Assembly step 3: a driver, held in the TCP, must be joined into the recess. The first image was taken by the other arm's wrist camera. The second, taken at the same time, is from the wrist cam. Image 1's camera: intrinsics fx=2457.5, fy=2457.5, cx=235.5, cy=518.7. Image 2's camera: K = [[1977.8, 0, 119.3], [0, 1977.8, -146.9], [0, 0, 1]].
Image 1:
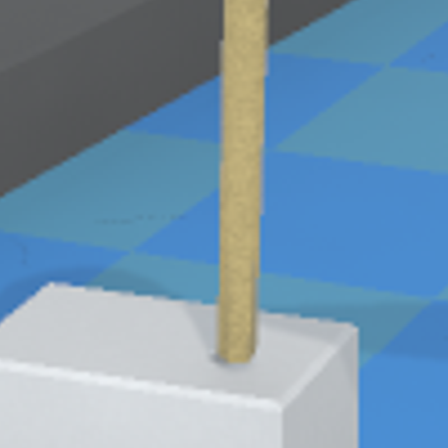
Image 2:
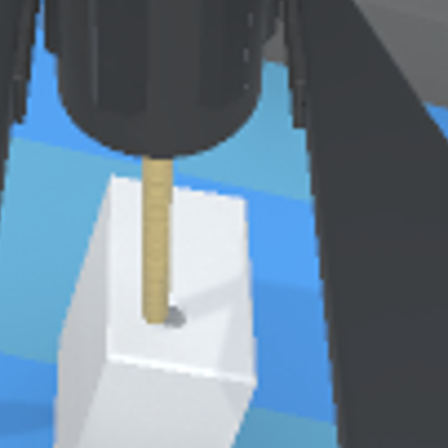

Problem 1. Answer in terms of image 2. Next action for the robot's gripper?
Swing the driver's rear end 10° right and 12° away from the camera, pivoting on its lower end. Move the driver 1.8 mm right and 2.2 mm away from the camera. Then push it straight in.
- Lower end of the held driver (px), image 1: (236,353)
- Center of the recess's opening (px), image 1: (229,355)
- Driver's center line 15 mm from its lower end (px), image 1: (240,198)
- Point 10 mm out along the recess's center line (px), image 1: (225,238)
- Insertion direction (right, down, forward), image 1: [0.03, 0.88, 0.47]
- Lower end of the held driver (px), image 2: (155,315)
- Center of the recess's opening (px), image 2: (172,315)
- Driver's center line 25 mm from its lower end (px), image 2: (157,177)
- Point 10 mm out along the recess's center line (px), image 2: (193,254)
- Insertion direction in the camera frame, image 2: [-0.22, 0.80, 0.56]
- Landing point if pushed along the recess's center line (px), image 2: (152,323)
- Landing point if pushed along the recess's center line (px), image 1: (237,369)
